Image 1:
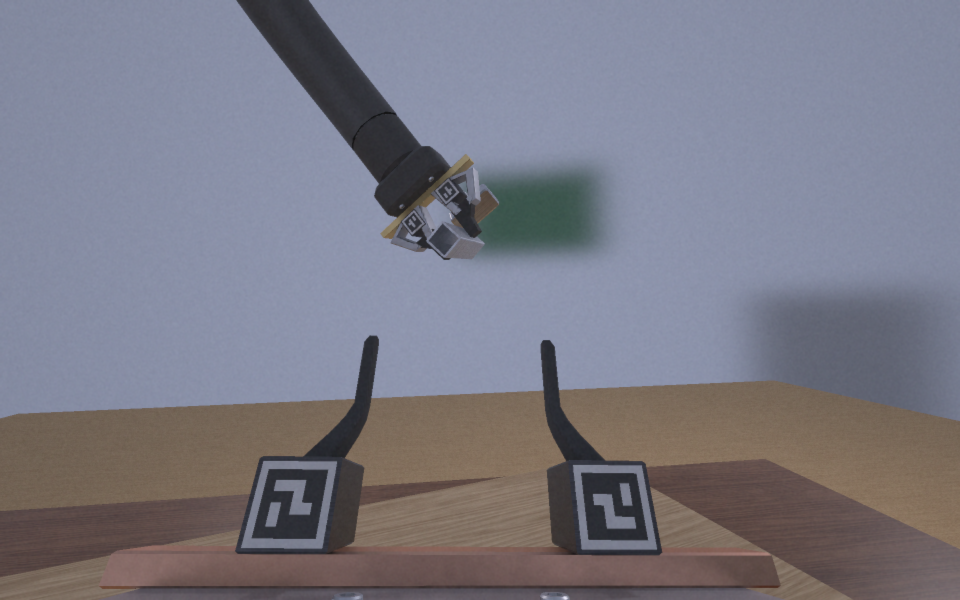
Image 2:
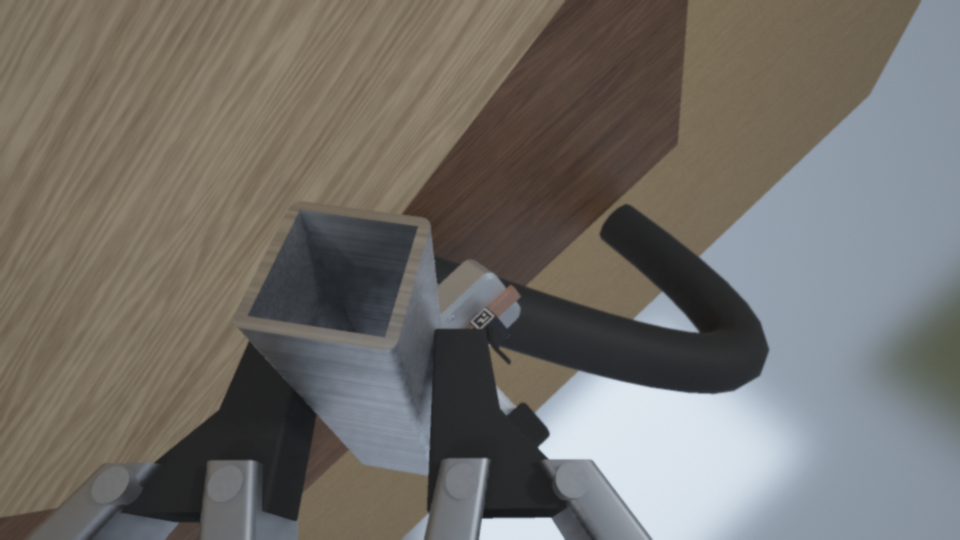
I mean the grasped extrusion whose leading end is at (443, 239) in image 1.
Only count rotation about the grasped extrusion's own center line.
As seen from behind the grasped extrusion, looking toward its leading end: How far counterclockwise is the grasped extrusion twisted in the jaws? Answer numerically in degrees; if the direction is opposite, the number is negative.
-10
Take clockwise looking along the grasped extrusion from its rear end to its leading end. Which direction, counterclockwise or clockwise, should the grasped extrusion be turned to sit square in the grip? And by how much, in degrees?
counterclockwise, 10°
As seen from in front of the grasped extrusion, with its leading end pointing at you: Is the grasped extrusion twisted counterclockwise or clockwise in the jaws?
counterclockwise
